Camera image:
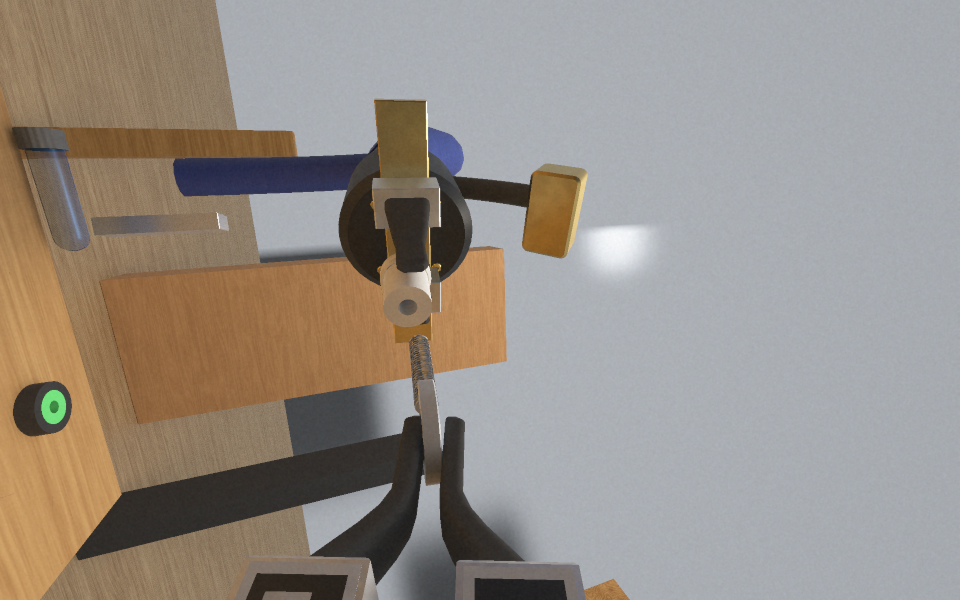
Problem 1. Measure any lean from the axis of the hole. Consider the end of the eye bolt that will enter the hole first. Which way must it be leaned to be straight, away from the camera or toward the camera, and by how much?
Toward the camera, 2°
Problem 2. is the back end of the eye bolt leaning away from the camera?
no
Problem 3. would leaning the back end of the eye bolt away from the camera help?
yes
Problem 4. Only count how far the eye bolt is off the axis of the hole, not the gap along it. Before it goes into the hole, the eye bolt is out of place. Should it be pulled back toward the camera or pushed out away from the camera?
Pushed out
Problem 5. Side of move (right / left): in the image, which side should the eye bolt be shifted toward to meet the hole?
Left
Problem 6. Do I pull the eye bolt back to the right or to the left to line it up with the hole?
left
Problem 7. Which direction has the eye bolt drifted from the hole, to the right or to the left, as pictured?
It has drifted to the right.
